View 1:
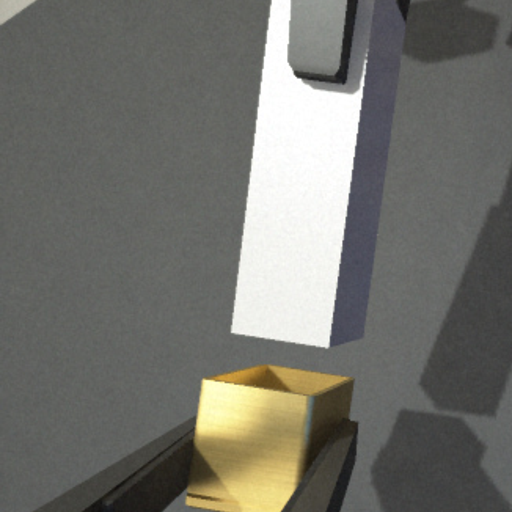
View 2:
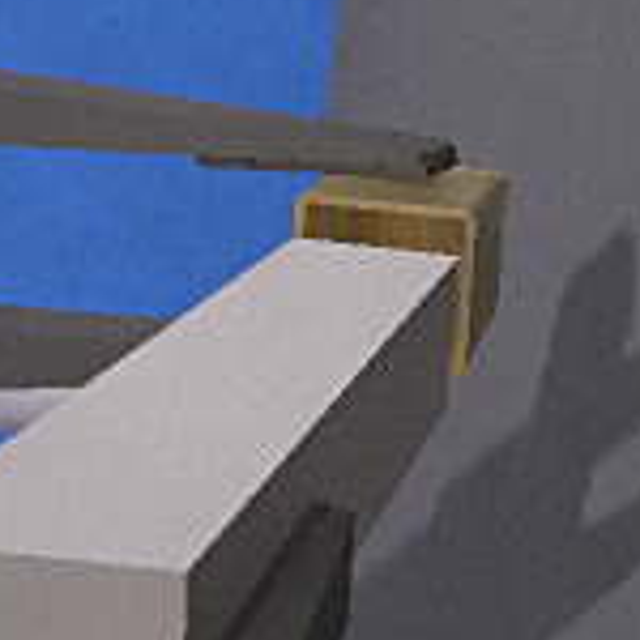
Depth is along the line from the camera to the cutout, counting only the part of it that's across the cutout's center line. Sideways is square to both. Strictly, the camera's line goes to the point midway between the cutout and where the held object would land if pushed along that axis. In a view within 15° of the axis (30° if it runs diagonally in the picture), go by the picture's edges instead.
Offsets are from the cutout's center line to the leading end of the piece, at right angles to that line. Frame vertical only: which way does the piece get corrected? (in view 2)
Toward the top
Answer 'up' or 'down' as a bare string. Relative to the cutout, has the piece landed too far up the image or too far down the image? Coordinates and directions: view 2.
down
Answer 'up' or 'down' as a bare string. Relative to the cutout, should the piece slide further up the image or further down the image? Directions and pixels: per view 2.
up
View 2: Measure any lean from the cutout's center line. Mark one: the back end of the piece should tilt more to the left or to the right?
right
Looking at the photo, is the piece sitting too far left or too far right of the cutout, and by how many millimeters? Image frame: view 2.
Too far right, 1.4 mm
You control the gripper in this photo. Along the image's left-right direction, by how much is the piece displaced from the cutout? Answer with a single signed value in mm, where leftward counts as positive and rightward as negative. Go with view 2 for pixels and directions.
-1.4 mm
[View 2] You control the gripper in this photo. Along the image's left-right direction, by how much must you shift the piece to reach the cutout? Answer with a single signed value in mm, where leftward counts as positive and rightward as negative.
+1.4 mm
